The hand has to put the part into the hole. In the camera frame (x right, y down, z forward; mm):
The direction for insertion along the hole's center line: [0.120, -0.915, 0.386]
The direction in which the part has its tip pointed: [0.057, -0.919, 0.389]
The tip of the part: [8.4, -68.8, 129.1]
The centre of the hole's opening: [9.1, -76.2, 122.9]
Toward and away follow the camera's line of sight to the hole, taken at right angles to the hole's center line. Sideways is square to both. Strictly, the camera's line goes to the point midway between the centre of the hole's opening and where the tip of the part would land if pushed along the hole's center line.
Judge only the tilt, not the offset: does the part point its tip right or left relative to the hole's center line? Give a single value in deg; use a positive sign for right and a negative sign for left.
-4
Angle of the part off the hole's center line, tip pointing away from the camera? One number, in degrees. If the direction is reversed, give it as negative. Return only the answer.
0
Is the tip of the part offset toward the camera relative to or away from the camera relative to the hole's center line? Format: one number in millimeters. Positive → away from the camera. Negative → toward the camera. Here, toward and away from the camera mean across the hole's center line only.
8.6
